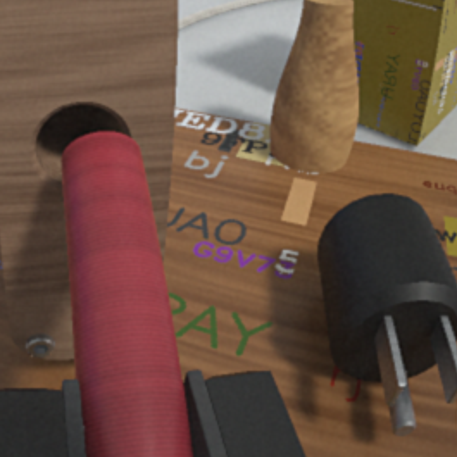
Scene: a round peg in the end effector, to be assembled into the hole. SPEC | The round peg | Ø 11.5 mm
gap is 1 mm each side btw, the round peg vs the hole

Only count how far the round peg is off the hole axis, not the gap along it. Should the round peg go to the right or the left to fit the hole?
It should go to the left.
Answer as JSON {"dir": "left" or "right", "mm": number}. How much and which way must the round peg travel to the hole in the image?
{"dir": "left", "mm": 2.4}
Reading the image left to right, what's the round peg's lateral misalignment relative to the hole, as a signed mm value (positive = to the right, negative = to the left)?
+2.4 mm
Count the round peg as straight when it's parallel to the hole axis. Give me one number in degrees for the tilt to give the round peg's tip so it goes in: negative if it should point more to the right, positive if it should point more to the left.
+5°
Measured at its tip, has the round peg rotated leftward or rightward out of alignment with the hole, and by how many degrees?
Rightward, 5°
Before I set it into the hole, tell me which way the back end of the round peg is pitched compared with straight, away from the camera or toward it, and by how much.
Away from the camera by 19°
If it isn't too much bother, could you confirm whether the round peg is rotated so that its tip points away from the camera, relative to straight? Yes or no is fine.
No
